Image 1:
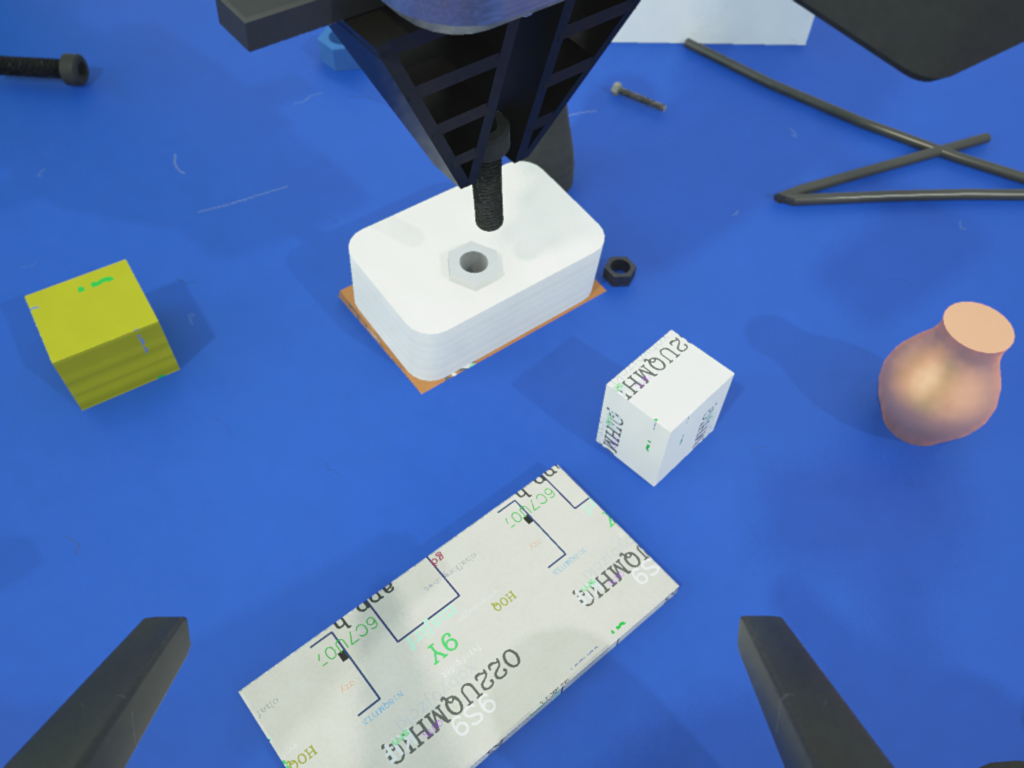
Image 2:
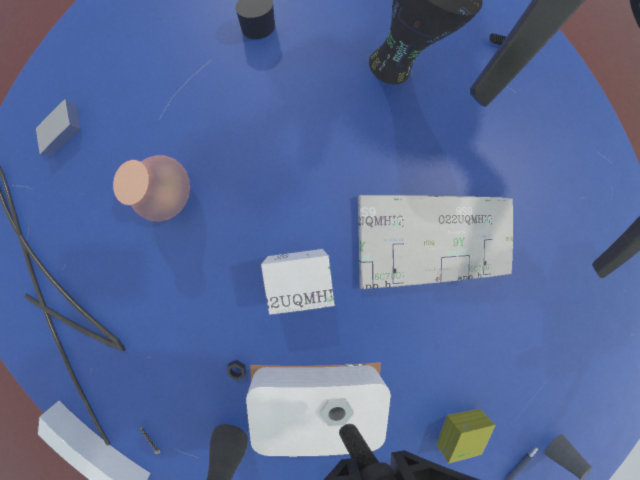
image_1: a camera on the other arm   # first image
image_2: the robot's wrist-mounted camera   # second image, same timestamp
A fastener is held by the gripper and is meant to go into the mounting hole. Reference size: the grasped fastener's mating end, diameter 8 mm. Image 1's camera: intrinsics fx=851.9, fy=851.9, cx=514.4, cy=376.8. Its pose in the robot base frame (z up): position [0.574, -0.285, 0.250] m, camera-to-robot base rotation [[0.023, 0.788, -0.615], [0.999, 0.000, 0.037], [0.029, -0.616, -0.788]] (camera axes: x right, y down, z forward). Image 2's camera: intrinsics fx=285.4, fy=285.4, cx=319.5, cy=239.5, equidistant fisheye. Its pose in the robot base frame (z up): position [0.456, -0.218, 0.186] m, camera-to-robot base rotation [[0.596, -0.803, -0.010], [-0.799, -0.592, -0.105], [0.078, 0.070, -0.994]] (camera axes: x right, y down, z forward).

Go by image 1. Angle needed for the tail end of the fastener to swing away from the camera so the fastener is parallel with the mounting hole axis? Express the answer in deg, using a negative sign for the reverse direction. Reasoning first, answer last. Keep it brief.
If it were straight, the fastener would be seen about 44° from end-on
It's seen about 39° from end-on
Its tail end leans 44 - 39 = 5° toward the camera, so its tip points away from the camera
Answer: +5
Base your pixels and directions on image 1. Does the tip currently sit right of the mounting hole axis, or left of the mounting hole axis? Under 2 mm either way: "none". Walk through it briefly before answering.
Tip at (489, 221), mounting hole at (473, 262)
Gap along the axis ≈ 23.9 mm
Pushed straight in, it lands at (484, 278)
Its miss has a component of 11.9 px right
Scale that way ≈ 3.38 px/mm
Offset = 11.9 / 3.38 = 3.5 mm
Answer: Right
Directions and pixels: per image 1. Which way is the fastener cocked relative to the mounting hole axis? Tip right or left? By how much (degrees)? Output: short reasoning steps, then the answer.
Tip at (489, 221)
20 mm back along its center line: (486, 170)
If it were straight, that would be at (494, 165)
The difference has a component of 7.8 px left
At about 3.99 px/mm, that's 7.8 / 3.99 = 2.0 mm
Its tail end leans asin(2.0 / 20) = 6° that way, so its tip points right
Answer: 6 degrees right
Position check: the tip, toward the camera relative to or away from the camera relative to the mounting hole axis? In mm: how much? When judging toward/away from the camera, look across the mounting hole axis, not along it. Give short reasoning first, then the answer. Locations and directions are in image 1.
Image 1: tip at (489, 221), mounting hole at (473, 262)
Image 2: tip at (347, 430), mounting hole at (337, 413)
Let g be the gap along the axis, d the offset away from image 1's camera, and s the offset to the right in image 1
s ≈ 3.5 mm
In image 1 it looks 11.3 mm out along the axis: 0.66 g + 0.75 d - 0.01 s = 11.3
In image 2 it looks 2.5 mm across the axis (right is positive): -0.79 d - 0.62 s = 2.5
Solving: g = 23.9 mm, d = -5.9 mm
Answer: 5.9 mm toward
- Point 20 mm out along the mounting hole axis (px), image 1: (477, 214)
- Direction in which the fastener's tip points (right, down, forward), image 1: [0.01, 0.47, 0.88]
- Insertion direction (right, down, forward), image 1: [-0.09, 0.55, 0.83]
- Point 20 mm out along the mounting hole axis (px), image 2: (343, 437)
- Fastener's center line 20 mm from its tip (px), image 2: (364, 459)
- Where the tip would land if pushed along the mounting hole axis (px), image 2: (339, 402)
